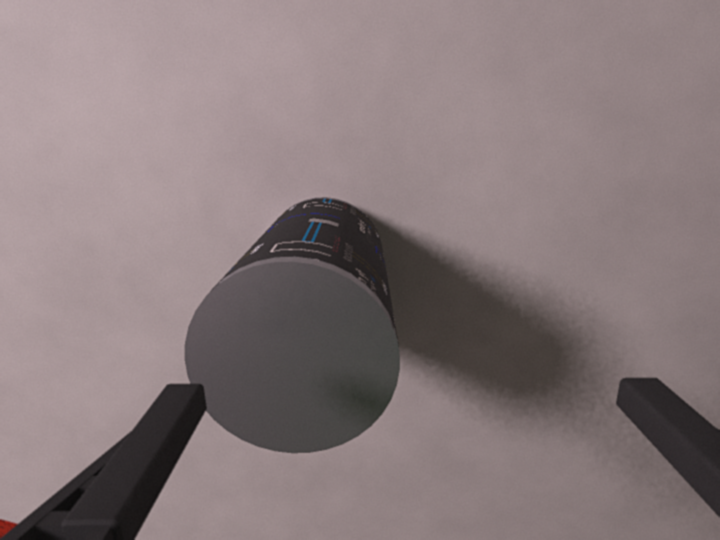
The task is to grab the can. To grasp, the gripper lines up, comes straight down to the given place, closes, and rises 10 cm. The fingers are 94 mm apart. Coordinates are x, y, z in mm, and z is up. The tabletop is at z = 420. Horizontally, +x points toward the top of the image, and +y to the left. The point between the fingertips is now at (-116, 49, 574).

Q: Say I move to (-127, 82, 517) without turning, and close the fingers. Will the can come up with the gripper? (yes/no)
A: yes

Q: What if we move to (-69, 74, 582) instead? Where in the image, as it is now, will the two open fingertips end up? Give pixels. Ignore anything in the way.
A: (29, 196) and (547, 187)

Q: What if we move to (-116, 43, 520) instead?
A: (276, 305) and (548, 301)

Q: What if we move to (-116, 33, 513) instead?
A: (306, 298) and (567, 294)
